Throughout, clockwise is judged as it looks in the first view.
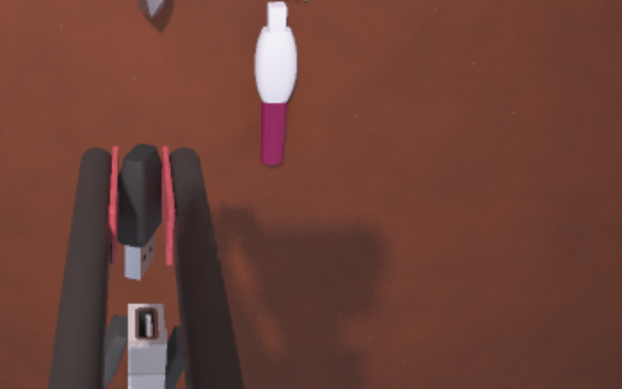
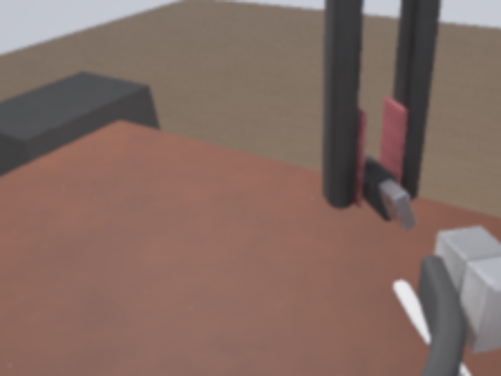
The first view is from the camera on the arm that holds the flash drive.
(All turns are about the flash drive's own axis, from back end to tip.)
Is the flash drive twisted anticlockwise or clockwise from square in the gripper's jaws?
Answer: Clockwise
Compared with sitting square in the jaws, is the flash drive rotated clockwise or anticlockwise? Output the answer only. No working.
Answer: Clockwise
